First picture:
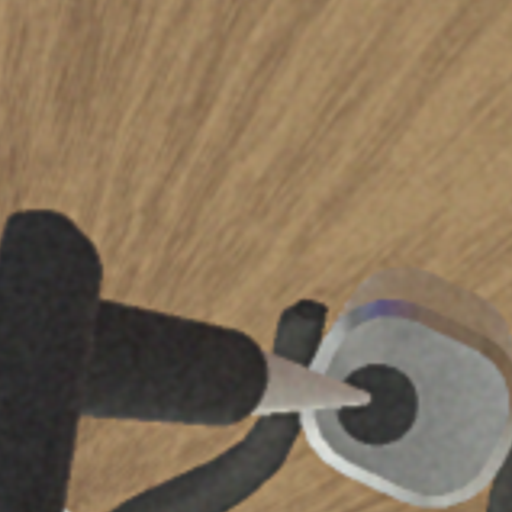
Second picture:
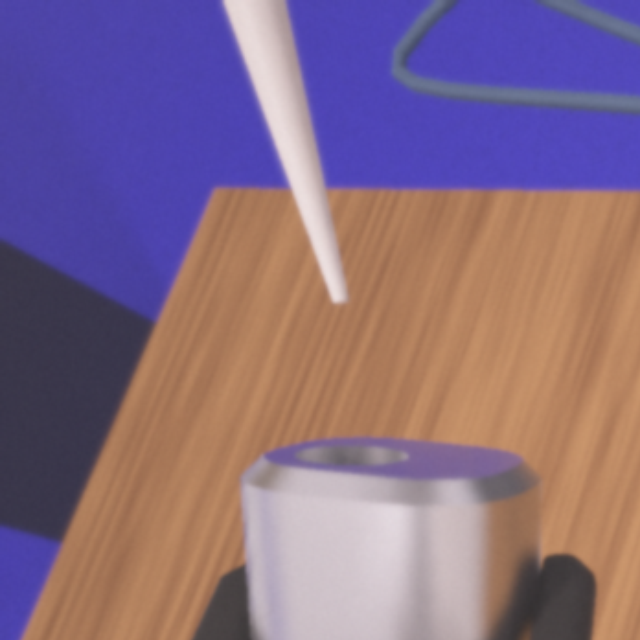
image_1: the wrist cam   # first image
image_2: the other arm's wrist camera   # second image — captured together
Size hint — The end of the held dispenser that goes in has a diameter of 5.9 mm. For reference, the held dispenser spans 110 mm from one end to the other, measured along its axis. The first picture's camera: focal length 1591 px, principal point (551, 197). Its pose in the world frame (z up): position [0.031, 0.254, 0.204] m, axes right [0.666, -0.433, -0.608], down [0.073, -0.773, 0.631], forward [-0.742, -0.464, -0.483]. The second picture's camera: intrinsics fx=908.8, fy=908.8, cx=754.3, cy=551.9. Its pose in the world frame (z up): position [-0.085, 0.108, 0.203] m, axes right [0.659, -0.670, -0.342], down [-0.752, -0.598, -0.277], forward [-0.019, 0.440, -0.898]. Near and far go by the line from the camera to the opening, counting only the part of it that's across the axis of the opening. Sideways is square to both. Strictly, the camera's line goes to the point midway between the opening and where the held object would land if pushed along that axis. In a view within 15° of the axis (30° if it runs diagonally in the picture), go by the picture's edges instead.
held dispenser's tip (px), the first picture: (364, 398)
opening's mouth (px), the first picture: (377, 404)
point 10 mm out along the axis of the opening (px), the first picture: (371, 423)
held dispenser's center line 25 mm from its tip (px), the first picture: (271, 384)
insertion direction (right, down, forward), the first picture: [-0.06, -0.05, 1.00]
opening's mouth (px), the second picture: (352, 455)
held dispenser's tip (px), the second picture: (341, 301)
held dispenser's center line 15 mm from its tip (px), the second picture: (286, 111)
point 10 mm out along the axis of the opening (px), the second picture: (348, 331)
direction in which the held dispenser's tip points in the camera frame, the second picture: [0.22, 0.96, 0.15]
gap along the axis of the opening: 12 mm
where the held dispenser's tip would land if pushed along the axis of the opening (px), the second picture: (347, 449)
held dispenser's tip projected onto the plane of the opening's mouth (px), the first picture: (371, 377)
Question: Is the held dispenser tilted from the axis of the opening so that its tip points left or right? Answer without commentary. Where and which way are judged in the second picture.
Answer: right
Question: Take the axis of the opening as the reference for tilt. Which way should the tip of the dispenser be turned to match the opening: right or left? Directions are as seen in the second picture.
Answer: Left
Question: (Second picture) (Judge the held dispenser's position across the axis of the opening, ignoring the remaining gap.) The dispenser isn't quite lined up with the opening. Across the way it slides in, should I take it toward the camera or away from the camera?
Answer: toward
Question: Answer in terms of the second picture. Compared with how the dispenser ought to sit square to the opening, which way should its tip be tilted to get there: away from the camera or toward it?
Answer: Away from the camera
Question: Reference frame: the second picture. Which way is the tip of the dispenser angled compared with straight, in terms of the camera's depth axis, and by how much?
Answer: Toward the camera, 13.5°
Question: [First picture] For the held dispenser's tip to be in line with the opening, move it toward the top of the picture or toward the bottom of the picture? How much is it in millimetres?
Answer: 3 mm down
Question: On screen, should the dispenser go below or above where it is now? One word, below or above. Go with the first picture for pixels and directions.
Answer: below
